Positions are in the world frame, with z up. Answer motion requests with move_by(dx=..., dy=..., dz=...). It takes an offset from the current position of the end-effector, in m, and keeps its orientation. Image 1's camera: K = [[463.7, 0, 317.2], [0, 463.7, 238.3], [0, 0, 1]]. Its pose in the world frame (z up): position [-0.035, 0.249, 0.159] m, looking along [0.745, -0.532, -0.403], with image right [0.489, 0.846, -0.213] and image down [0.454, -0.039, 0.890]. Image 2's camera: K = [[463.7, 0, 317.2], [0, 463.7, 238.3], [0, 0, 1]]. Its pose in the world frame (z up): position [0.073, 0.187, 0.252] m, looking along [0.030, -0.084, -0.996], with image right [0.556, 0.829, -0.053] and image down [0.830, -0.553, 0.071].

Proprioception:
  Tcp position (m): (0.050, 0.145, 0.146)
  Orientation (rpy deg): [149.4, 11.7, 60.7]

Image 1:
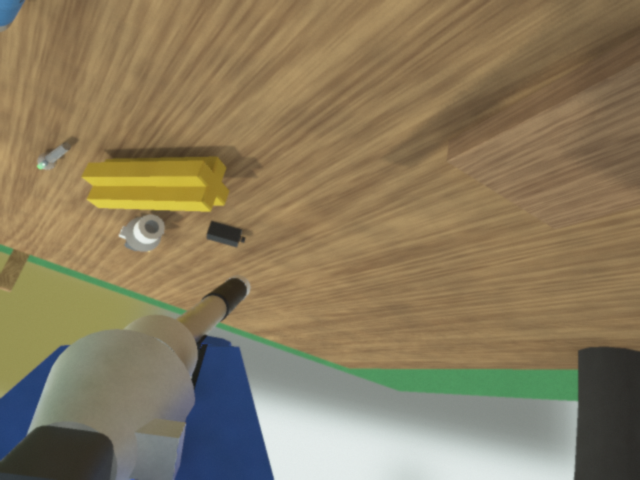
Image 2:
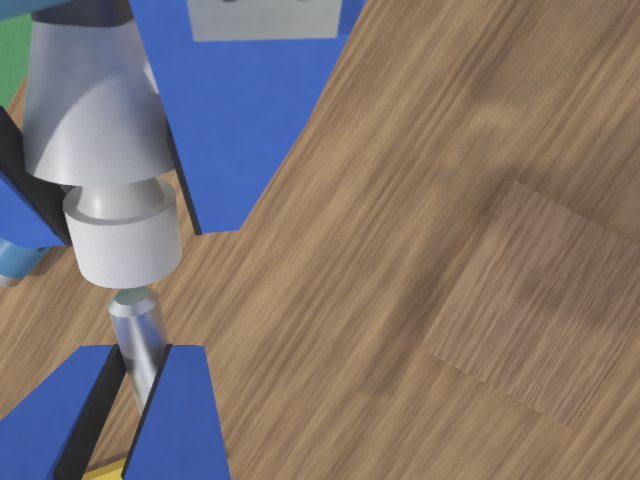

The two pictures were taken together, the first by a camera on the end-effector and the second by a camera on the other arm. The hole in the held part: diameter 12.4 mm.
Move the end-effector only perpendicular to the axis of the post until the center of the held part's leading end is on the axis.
move_by(dx=0.000, dy=-0.001, dz=0.002)
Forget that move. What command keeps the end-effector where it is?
move_by(dx=0.000, dy=0.000, dz=0.000)
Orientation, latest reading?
[149.4, 11.7, 60.7]
